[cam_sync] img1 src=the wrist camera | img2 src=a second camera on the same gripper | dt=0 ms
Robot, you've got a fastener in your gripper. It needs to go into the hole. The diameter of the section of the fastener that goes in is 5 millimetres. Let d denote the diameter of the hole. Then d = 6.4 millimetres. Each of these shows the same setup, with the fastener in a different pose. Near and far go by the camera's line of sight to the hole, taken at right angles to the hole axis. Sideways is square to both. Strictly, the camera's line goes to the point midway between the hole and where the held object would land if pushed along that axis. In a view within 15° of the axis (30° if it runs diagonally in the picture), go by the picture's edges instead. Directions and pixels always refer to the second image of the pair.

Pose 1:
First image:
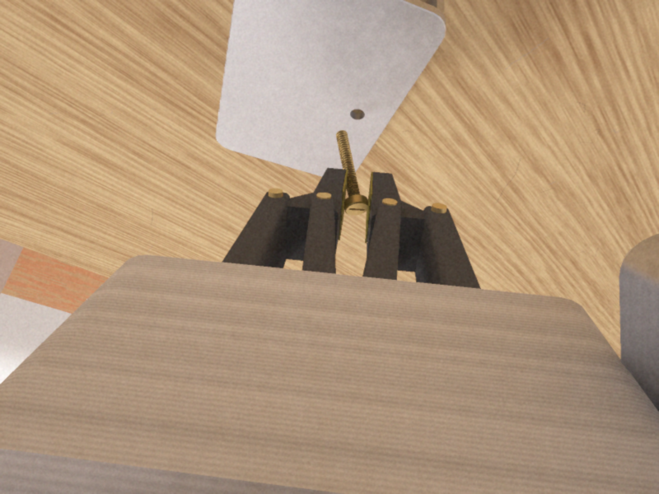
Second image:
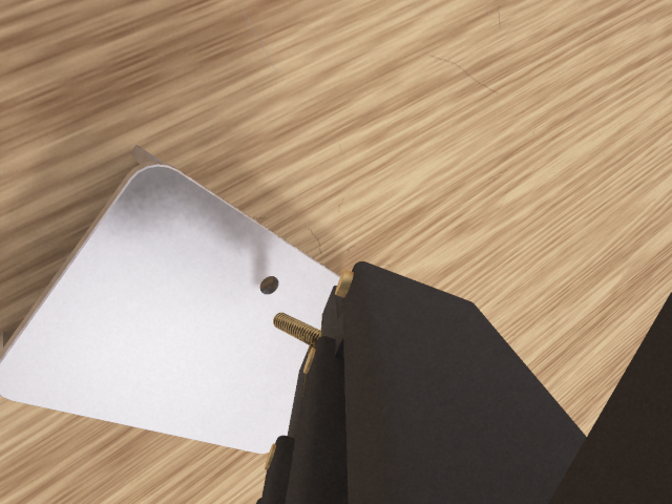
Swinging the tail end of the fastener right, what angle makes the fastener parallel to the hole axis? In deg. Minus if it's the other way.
-12.5
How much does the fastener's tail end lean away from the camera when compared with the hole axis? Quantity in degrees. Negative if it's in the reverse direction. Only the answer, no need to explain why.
-7.9
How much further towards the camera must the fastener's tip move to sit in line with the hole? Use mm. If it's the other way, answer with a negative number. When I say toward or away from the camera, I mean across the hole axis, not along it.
3
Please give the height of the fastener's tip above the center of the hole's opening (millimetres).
12

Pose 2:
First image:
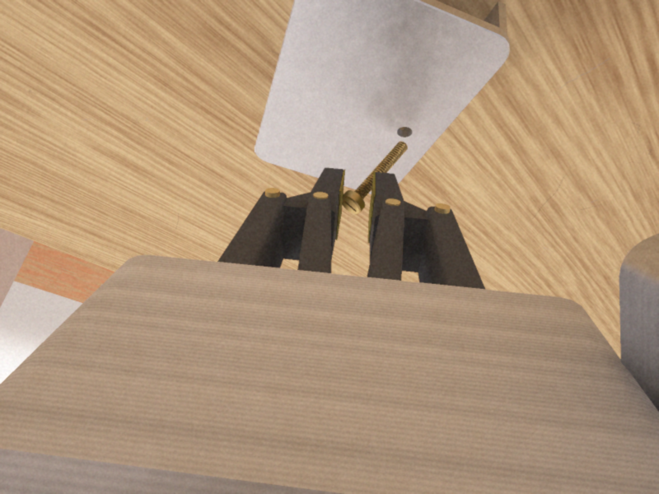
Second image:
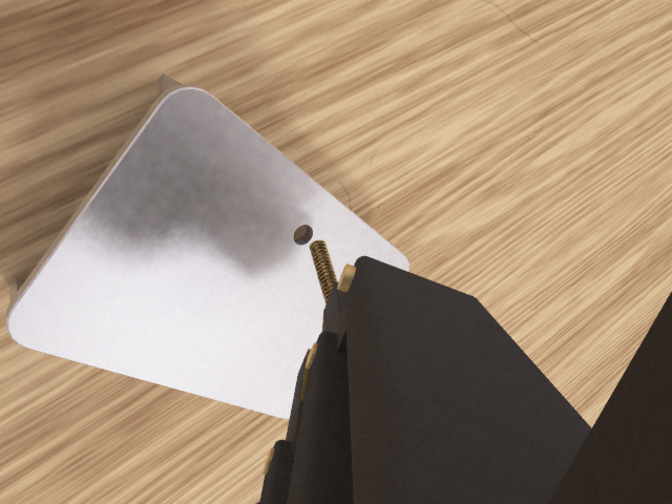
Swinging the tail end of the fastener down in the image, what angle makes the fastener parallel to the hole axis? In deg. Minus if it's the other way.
-27.6
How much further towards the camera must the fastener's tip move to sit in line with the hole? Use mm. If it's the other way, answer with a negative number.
1
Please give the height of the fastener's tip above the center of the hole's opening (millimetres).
6

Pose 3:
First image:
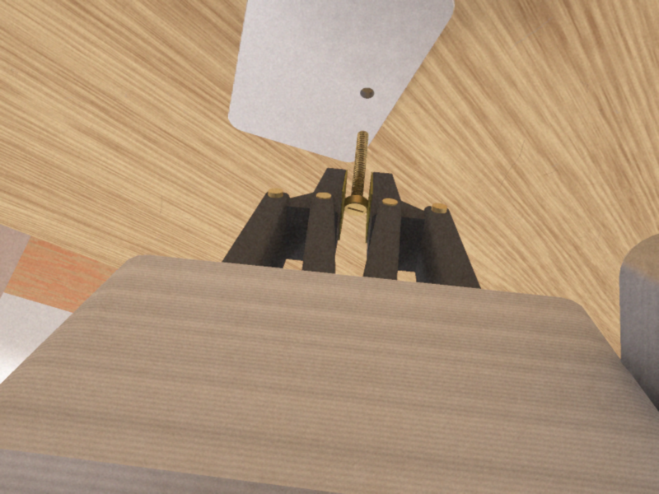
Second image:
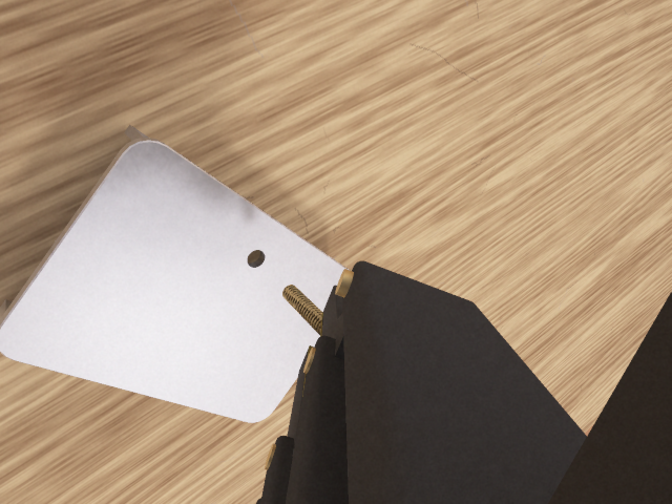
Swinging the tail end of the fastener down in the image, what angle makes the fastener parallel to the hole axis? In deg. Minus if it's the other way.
0.0
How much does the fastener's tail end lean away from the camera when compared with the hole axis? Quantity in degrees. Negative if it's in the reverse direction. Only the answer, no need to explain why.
0.0
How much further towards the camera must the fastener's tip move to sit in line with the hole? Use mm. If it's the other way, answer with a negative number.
0
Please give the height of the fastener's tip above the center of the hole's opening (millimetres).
24

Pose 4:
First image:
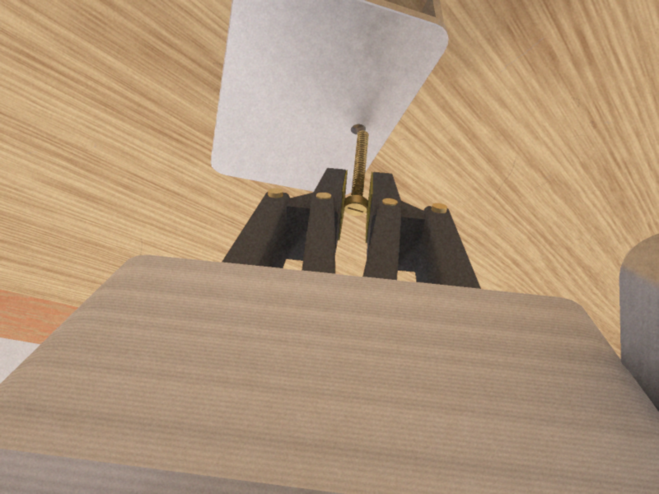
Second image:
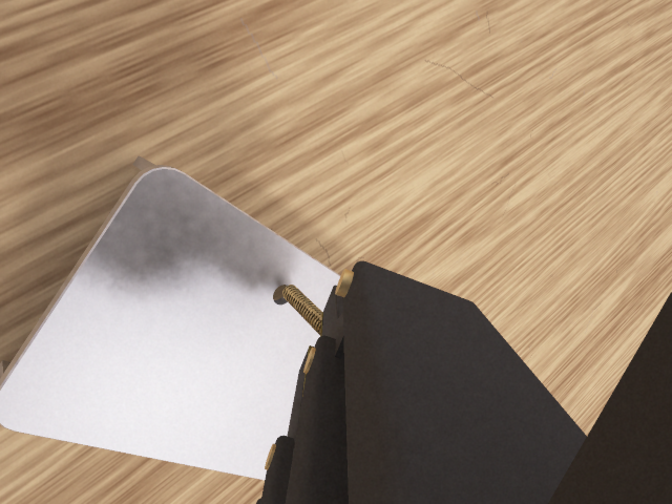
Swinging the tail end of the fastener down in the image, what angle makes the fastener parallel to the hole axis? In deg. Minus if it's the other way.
-5.8
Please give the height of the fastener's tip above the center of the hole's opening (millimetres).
2

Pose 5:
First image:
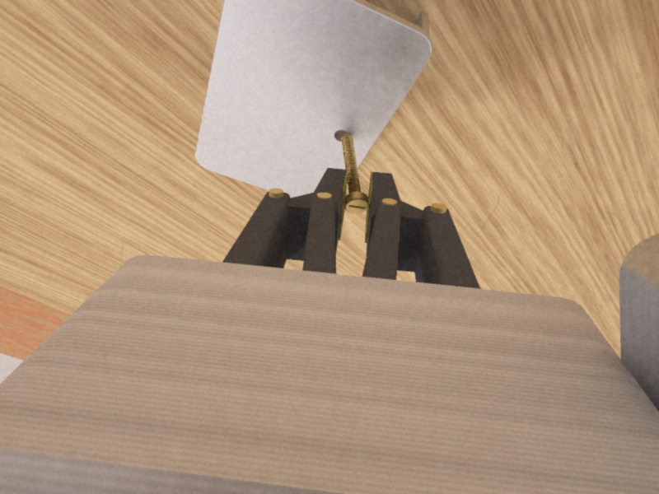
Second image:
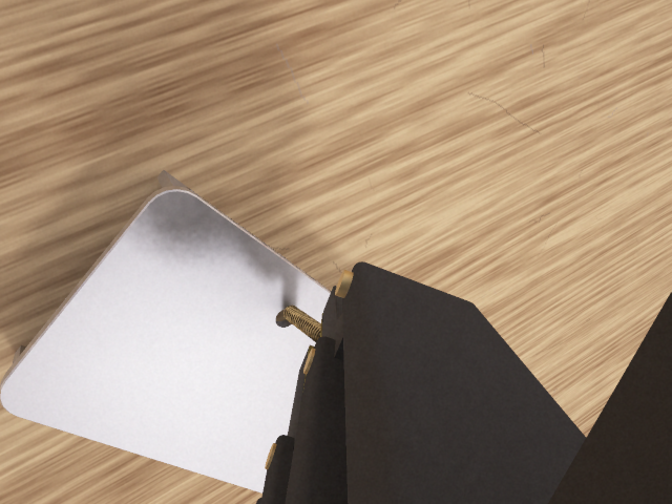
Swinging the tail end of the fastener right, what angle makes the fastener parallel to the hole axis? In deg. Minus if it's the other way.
-8.6
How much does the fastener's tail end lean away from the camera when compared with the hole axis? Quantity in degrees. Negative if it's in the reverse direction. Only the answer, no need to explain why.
-6.0
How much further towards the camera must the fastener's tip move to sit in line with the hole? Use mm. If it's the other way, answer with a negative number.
-1
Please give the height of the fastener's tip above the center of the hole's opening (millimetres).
1

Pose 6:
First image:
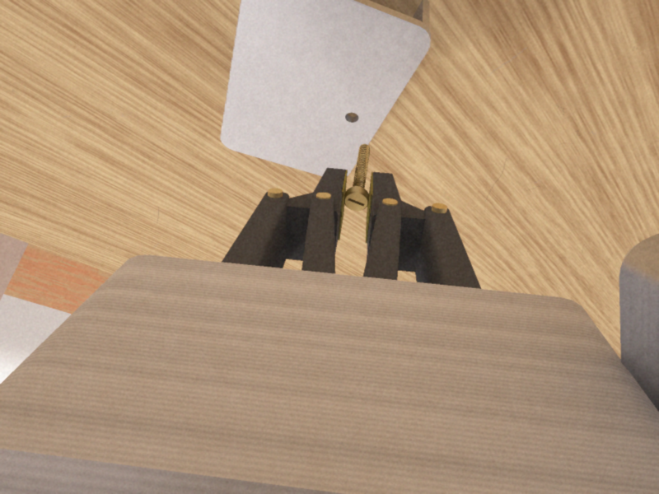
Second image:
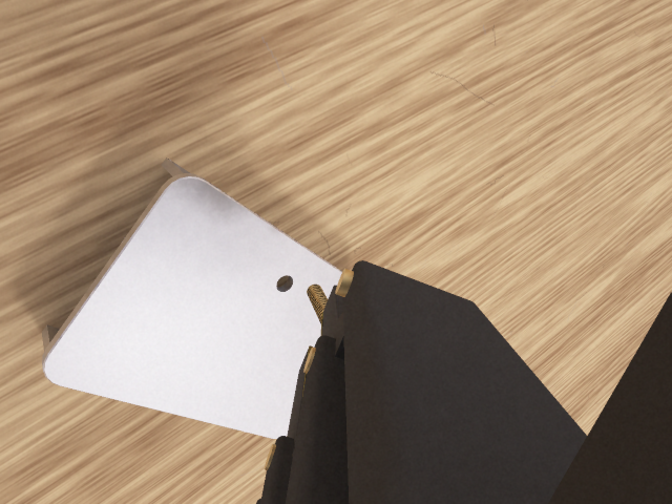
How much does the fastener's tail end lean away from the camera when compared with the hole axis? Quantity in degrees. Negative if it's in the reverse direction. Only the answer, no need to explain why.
-14.6
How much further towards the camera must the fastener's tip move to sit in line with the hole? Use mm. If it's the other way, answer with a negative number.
-6
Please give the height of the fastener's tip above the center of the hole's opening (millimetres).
20
